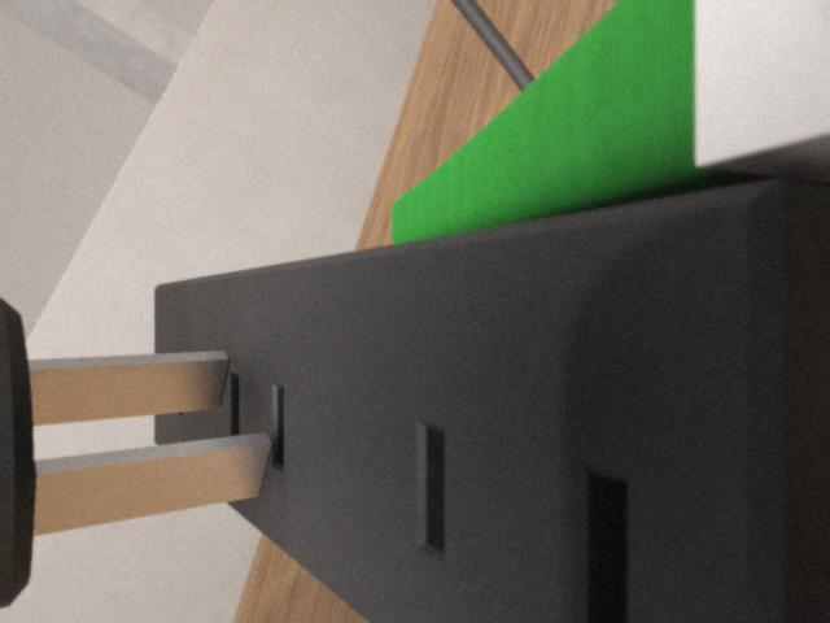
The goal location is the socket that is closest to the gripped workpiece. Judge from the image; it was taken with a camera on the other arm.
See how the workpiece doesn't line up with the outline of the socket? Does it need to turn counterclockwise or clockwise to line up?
counterclockwise
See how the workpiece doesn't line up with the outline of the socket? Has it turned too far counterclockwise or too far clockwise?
clockwise
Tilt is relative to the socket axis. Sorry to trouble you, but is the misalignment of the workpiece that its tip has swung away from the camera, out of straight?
Yes
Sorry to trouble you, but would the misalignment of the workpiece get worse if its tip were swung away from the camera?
Yes
